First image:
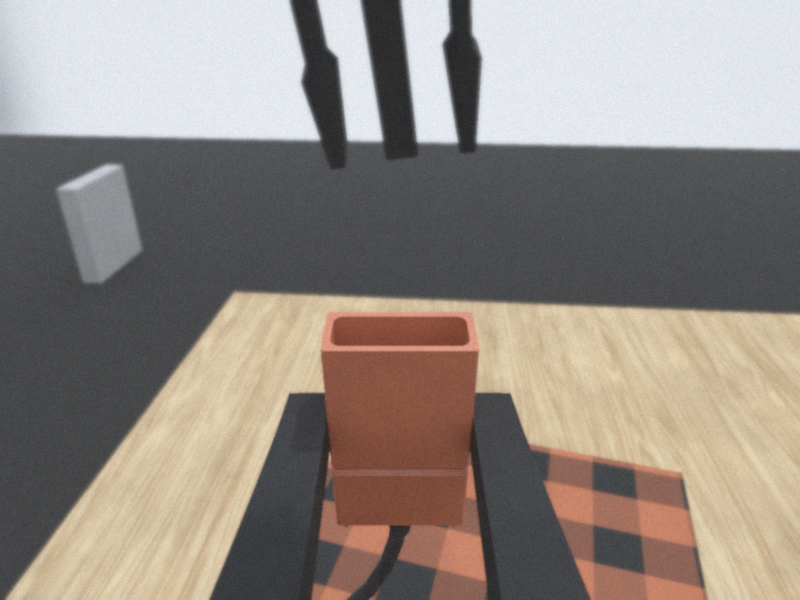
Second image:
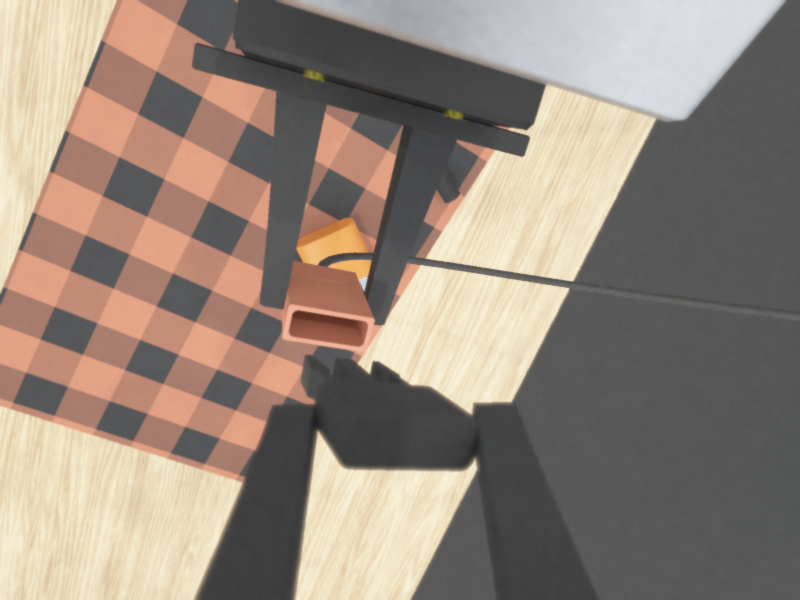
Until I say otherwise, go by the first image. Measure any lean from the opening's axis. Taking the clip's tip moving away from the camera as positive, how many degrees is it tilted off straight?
14°

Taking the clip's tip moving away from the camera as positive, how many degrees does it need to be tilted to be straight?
-14°

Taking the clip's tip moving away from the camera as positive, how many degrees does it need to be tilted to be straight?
-14°

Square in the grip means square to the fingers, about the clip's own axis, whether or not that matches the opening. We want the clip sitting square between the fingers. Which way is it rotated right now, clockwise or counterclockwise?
Right now it's rotated clockwise, by 11°.

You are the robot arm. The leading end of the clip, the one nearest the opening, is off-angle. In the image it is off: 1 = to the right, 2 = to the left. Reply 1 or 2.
1

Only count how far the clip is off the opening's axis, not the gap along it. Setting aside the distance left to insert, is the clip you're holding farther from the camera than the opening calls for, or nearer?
Nearer

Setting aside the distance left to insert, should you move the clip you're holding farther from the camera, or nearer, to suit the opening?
Farther

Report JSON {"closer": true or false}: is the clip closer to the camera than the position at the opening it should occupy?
{"closer": true}
